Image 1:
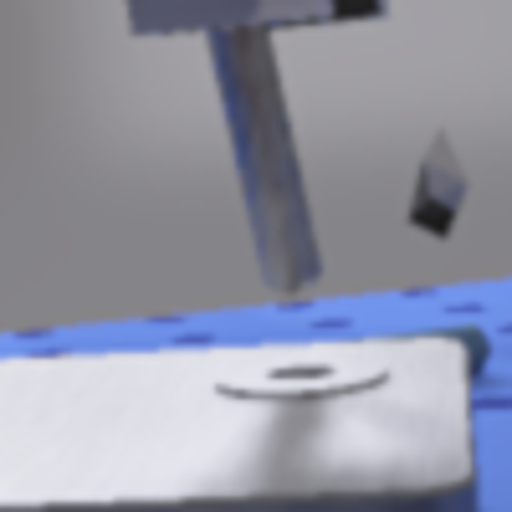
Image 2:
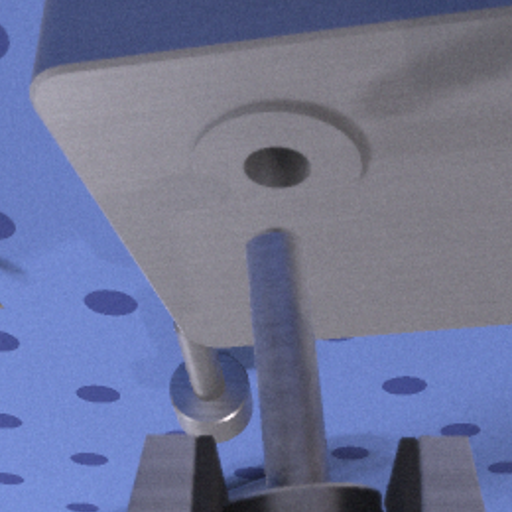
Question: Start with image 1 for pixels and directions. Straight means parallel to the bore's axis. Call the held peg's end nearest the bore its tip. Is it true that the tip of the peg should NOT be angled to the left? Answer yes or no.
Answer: no

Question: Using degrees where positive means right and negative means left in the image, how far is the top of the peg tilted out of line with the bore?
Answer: -9°

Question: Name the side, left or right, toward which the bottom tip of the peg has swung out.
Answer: right

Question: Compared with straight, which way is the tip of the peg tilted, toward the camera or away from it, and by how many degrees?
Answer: Away from the camera, 4°

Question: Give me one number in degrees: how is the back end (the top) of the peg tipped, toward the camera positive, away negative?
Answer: +4°

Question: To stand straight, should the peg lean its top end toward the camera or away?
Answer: away
